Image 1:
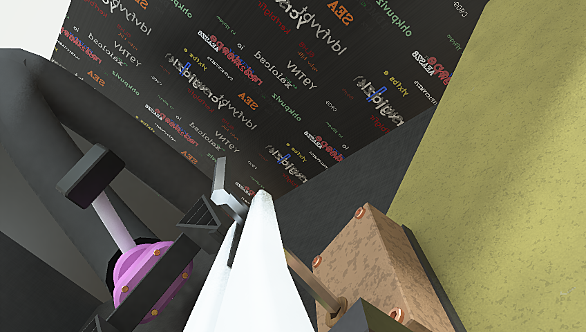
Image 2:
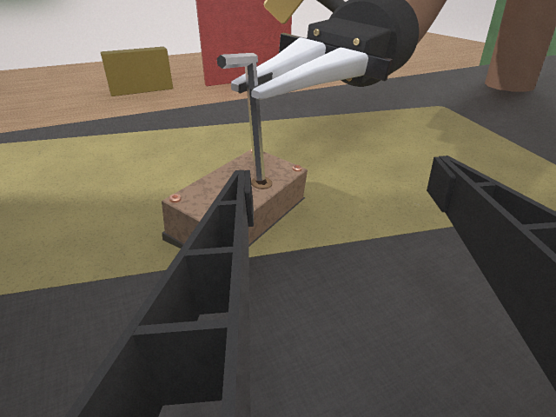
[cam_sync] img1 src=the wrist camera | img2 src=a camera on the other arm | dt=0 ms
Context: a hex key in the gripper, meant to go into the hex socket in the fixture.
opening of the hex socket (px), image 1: (334, 310)
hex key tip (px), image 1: (335, 307)
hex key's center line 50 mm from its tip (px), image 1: (259, 231)
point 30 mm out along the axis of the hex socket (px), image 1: (277, 274)
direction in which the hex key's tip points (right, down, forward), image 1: [0.60, 0.70, 0.39]
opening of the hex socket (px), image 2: (261, 181)
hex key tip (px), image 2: (260, 179)
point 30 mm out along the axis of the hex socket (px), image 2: (265, 139)
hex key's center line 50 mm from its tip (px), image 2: (253, 99)
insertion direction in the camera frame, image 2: [-0.09, 0.80, 0.59]
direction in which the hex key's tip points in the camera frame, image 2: [0.06, 0.92, 0.38]
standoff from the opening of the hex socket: 0.0010 m
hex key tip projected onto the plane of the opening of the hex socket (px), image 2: (259, 181)
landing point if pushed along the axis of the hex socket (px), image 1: (336, 308)
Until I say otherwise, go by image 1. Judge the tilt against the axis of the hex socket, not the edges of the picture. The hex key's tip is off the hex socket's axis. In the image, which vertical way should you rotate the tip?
Up
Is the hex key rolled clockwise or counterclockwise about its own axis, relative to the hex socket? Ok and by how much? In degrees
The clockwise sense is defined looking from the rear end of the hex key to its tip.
Can't tell exactly from this view: somewhere between 13° clockwise and 15° counterclockwise. A closer look or another angle would help.
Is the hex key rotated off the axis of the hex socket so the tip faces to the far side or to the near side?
far side
